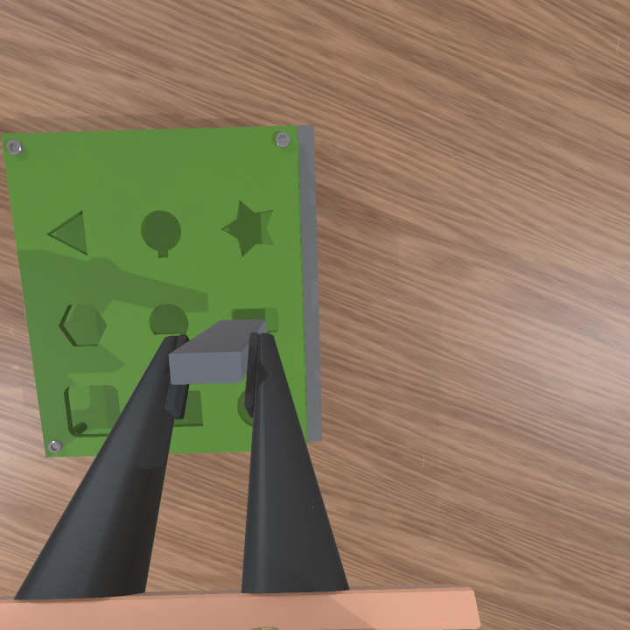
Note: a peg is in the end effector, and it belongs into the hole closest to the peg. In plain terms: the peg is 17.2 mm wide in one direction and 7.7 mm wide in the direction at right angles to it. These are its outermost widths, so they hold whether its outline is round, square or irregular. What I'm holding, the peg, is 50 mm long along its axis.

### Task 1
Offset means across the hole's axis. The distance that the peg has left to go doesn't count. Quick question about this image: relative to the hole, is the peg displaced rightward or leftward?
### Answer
It's displaced leftward.

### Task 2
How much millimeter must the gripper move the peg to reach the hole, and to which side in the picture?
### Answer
0.8 mm to the right

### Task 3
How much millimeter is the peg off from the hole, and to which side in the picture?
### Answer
0.8 mm to the left
